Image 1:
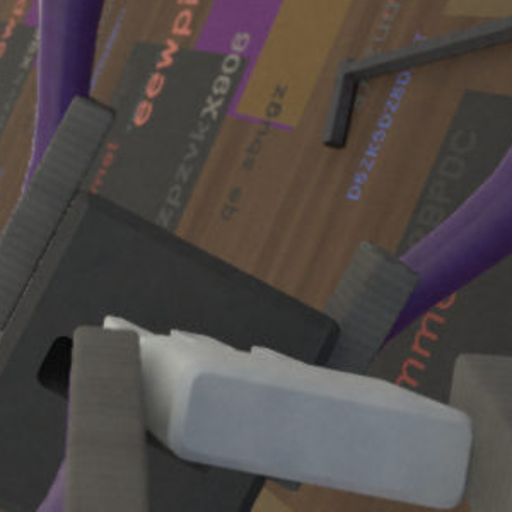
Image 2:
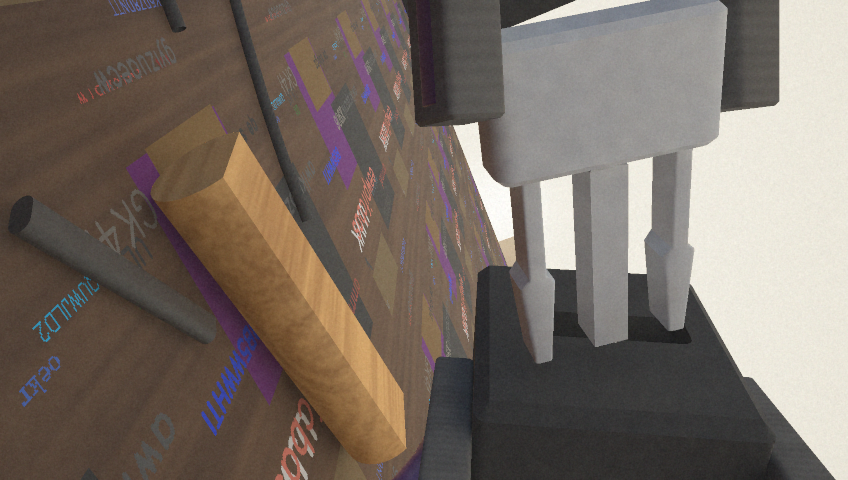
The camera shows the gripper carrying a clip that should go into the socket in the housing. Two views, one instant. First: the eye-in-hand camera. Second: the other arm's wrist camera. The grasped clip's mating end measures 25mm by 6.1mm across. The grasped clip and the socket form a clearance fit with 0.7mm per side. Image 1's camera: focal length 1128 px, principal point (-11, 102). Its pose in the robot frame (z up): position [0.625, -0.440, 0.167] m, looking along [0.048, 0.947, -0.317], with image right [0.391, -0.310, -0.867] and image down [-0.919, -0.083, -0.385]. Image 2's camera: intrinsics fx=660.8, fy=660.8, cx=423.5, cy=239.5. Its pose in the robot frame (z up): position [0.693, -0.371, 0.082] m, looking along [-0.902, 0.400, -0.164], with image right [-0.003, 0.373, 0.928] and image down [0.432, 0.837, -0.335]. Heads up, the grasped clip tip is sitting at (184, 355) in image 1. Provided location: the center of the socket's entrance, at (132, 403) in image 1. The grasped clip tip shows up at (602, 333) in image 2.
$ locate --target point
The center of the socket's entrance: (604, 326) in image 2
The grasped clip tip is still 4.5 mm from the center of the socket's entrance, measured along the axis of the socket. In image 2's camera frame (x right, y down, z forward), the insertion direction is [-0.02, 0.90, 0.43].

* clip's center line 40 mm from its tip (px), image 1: (306, 424)
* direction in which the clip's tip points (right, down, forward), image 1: [-0.12, 0.06, 0.99]
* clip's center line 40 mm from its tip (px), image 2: (596, 63)
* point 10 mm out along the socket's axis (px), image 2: (613, 272)
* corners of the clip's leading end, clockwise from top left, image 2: (522, 339), (663, 305), (685, 327), (536, 364)
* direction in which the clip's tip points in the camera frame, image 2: [0.14, 0.87, 0.47]
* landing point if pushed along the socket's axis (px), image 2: (598, 359)
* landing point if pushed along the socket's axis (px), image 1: (180, 350)
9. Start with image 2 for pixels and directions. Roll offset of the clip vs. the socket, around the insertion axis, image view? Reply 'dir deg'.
ccw 16
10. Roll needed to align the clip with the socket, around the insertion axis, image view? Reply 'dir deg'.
cw 16
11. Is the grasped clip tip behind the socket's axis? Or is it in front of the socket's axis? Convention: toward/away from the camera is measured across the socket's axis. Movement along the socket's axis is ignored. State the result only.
in front
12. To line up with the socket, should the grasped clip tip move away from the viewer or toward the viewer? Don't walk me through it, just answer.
away
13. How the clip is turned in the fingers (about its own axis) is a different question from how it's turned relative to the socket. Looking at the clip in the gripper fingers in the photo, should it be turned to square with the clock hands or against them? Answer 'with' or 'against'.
against
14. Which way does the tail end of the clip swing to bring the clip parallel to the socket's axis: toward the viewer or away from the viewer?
away
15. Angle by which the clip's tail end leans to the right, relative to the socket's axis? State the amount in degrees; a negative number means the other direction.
-8
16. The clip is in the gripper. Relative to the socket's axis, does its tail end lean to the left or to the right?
left
